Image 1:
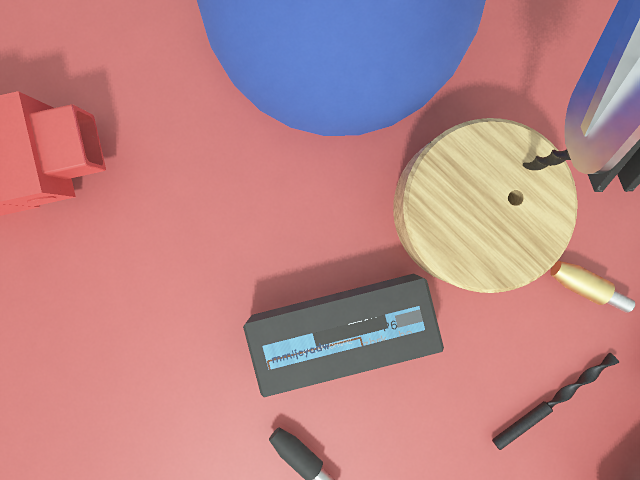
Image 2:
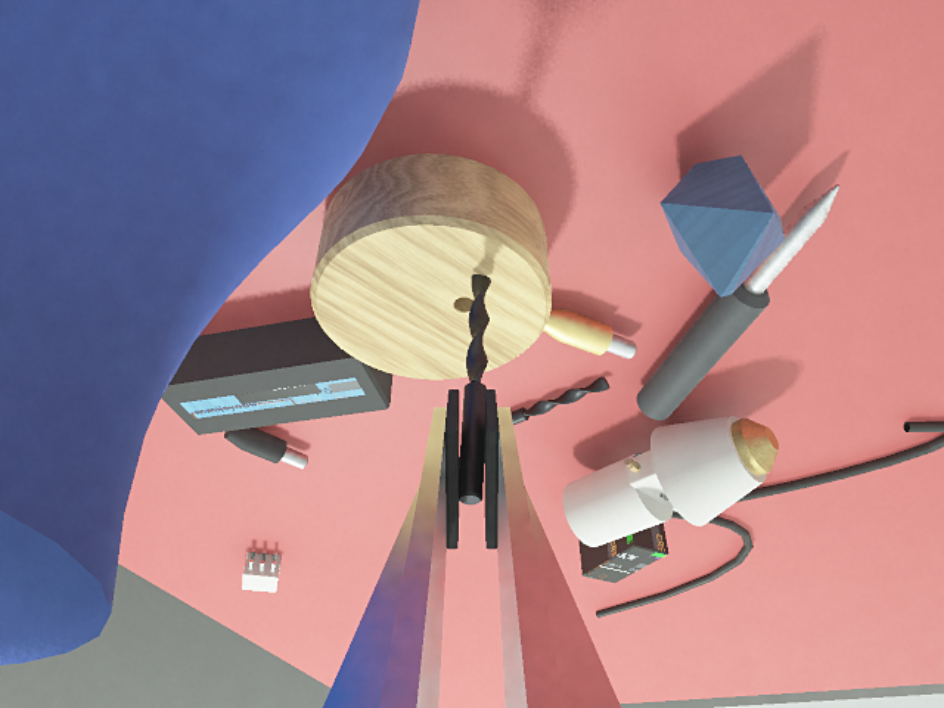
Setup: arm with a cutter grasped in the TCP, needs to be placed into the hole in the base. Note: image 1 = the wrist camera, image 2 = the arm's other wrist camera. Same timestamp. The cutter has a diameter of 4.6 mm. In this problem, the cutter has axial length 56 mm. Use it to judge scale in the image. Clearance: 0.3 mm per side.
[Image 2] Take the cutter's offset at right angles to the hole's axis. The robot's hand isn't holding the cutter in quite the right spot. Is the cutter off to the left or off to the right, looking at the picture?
It's off to the right.
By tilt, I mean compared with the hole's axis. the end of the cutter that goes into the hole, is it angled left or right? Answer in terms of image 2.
right
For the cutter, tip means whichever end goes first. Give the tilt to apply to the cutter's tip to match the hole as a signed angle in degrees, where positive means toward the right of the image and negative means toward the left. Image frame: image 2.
-2.5°
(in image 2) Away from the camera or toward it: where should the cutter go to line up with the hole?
Away from it
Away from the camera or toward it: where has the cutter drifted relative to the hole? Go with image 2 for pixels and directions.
Toward it
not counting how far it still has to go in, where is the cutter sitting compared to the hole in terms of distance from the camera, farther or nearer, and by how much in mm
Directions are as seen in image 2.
nearer, 10 mm
